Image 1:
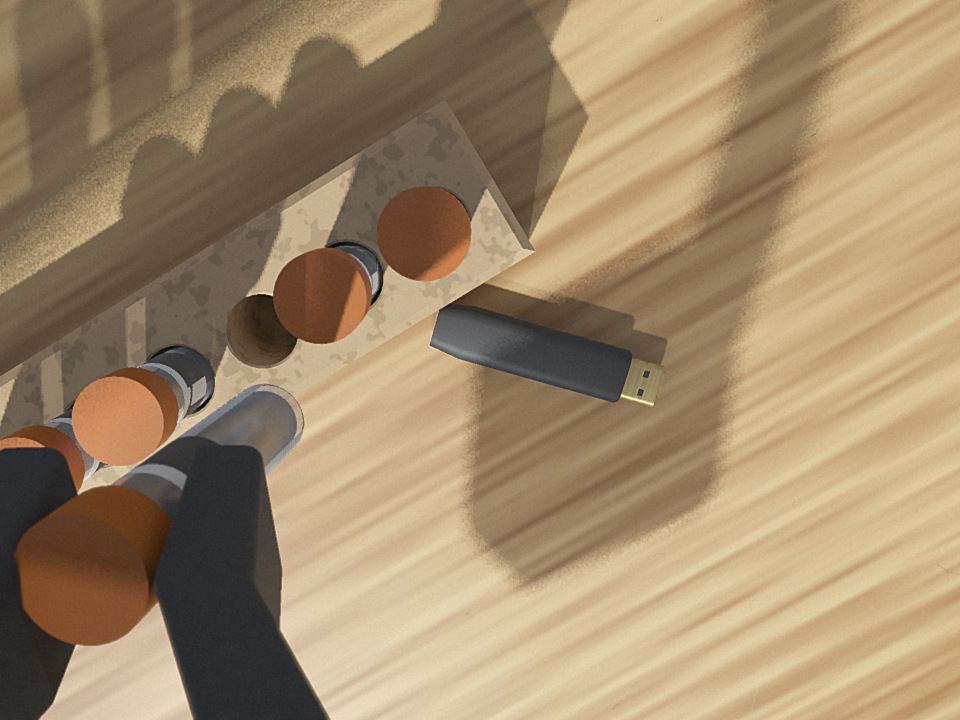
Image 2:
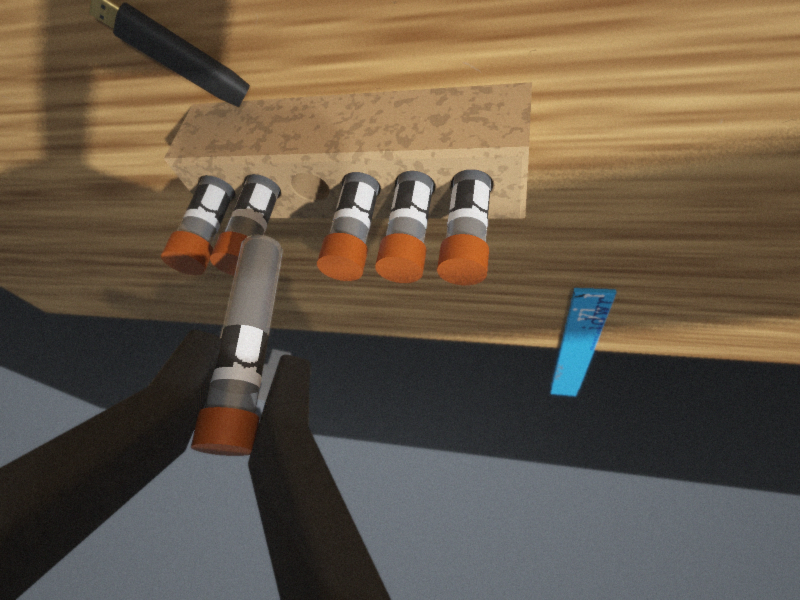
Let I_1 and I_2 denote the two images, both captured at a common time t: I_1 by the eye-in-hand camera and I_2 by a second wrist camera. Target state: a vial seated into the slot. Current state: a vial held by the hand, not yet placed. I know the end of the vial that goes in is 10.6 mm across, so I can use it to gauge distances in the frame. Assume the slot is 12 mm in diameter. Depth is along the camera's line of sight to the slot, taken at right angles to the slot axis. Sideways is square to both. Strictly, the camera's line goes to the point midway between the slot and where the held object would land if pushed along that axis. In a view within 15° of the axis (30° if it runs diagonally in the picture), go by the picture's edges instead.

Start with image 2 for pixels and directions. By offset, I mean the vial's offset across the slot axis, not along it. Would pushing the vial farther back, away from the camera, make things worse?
No
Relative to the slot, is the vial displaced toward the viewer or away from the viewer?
Toward the viewer
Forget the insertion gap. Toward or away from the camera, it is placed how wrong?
Too much toward the camera
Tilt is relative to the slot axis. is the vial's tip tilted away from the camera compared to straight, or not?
yes
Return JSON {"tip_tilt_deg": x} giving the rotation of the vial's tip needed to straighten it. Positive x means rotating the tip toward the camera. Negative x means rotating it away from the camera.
{"tip_tilt_deg": 3}
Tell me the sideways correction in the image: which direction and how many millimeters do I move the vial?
Right, 7.2 mm
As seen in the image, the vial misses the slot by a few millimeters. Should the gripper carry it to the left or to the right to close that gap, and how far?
To the right, 7.2 mm
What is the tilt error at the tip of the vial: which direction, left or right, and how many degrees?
Left, 7°
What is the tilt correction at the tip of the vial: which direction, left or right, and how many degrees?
Right, 7°
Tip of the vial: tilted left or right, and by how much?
Left by 7°
